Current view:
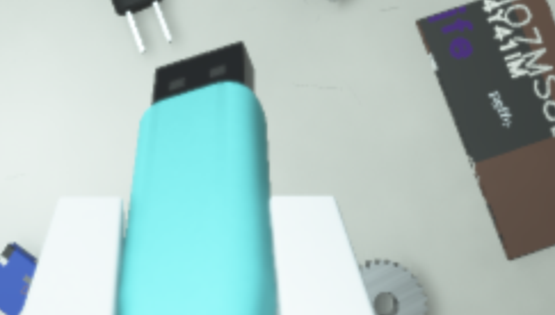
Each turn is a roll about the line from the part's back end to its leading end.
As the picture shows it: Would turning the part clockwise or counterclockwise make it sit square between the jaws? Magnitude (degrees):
20° clockwise

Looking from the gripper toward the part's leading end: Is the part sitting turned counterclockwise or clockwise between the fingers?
Counterclockwise
